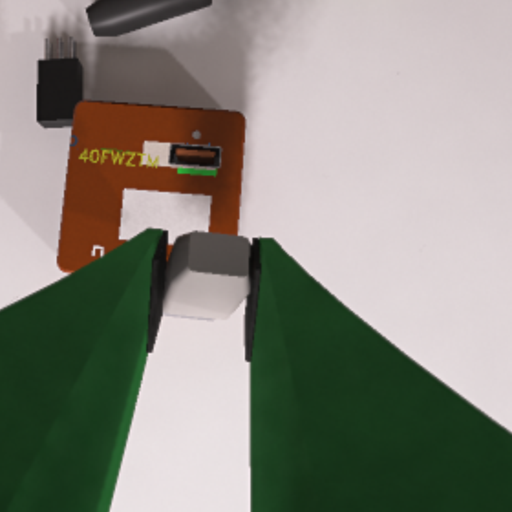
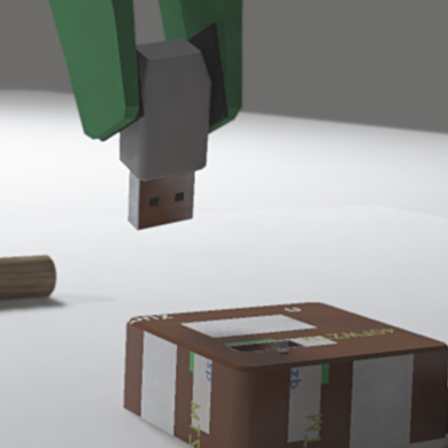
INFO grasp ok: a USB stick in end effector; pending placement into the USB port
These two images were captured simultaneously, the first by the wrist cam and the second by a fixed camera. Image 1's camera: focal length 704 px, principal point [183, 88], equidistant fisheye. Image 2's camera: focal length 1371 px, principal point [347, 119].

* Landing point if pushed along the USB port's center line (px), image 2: [157, 307]
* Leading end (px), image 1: [187, 308]
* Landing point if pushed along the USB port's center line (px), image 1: [190, 306]
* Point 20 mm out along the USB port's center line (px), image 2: [270, 230]
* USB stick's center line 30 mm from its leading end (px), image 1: [213, 264]
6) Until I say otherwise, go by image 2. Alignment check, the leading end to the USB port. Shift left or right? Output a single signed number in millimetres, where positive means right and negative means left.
+20.0
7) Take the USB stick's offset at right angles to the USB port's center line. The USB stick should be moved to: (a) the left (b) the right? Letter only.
b
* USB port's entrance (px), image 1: [194, 155]
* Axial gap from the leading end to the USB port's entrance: 17.0 mm
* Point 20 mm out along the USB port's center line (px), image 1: [192, 139]
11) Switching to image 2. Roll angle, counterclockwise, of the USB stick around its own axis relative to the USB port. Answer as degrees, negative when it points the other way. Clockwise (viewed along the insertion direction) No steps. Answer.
-0.4
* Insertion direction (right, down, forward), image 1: [0.04, 0.27, 0.96]
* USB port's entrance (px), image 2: [266, 346]
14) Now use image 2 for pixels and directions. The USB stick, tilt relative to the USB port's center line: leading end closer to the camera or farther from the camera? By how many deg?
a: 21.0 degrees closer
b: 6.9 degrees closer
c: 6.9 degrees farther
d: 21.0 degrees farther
d
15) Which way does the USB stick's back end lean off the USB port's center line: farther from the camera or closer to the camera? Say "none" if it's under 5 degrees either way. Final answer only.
Closer
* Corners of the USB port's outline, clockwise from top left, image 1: [171, 144], [220, 147], [219, 167], [169, 163]
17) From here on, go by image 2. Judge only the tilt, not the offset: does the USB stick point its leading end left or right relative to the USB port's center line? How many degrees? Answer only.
Left, 0.8 degrees
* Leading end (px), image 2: [160, 220]
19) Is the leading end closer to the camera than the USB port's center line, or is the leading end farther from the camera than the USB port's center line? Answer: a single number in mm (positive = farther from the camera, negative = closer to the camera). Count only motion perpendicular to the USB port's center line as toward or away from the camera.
+31.5
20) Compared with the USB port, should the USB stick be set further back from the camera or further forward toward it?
Further forward
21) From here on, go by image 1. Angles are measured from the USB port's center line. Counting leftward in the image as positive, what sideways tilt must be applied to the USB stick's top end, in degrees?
10.9°
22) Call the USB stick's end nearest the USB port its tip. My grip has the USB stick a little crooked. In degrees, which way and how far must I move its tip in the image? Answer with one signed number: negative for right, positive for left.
-10.9°
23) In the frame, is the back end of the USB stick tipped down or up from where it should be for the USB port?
up
